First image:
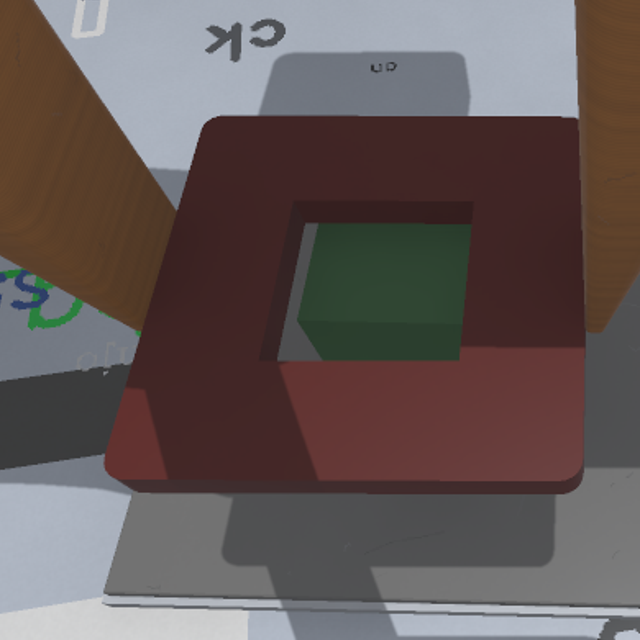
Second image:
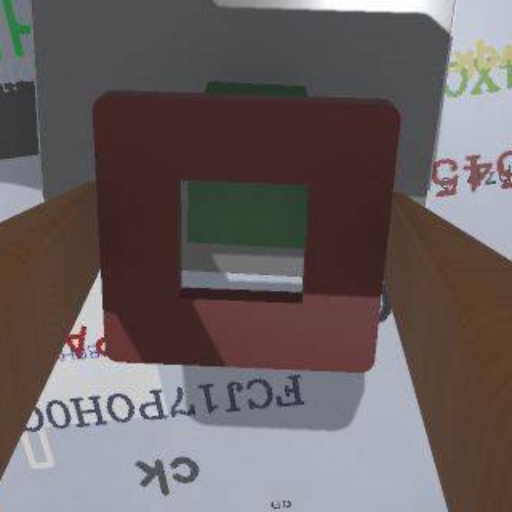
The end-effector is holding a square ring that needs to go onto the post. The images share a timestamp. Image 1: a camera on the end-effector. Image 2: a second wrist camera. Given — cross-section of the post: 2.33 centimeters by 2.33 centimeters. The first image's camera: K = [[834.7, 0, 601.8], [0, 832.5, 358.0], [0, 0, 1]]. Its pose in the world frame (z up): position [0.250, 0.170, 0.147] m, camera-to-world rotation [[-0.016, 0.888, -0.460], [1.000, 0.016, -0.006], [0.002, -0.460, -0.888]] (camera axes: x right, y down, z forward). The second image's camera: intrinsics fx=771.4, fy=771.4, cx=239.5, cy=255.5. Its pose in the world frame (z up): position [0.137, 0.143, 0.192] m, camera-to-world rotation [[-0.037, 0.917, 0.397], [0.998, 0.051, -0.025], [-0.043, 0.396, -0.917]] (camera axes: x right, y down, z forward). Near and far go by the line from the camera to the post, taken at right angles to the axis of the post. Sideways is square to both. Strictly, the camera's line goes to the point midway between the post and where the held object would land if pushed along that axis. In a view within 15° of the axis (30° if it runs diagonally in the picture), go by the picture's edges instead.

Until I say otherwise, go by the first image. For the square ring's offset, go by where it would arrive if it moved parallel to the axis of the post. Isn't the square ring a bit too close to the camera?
Yes
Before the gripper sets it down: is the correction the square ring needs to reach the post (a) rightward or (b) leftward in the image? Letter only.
a
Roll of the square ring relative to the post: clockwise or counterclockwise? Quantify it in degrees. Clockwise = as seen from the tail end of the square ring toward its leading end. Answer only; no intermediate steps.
counterclockwise, 1.1°
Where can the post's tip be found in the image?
x=396, y=249
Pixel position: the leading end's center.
x=381, y=297
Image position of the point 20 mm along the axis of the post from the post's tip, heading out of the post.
x=359, y=151
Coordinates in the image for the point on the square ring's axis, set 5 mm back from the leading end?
x=372, y=277
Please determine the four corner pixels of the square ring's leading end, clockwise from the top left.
x=219, y=139, x=588, y=141, x=583, y=495, x=120, y=493
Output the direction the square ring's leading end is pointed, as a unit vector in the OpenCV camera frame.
[0.00, 0.46, 0.89]
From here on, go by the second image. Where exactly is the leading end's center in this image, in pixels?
x=243, y=233
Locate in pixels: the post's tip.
x=248, y=189
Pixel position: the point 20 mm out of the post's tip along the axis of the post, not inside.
x=244, y=227
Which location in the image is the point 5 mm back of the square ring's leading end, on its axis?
x=242, y=243
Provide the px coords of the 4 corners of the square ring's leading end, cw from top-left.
x=97, y=89, x=398, y=99, x=370, y=360, x=110, y=349
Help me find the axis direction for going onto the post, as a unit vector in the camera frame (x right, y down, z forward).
[0.04, -0.40, 0.92]
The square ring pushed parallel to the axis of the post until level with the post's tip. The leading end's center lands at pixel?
x=243, y=231
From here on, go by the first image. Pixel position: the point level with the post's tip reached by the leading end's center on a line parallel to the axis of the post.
x=383, y=302
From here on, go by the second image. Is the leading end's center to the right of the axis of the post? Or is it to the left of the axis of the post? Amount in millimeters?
left, 0.1 mm
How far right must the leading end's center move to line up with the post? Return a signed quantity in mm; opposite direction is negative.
0.1
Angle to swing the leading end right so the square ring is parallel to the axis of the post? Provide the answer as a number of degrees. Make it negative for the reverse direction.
0.0
